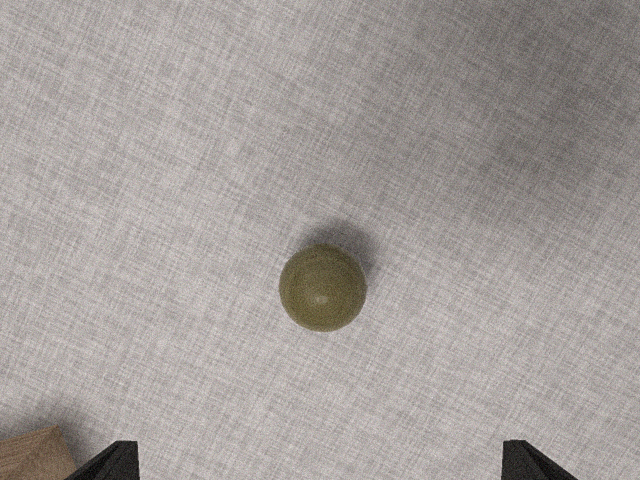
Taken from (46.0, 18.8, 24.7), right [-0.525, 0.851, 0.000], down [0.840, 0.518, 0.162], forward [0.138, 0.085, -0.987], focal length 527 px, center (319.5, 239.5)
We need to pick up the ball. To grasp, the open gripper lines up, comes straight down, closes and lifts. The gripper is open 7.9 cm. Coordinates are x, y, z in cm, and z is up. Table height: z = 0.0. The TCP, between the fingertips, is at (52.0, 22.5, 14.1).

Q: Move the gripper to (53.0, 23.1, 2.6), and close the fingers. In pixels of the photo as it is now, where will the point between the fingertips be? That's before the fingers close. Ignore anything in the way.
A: (320, 343)

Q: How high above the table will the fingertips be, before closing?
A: 2.6 cm

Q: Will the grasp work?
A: No.
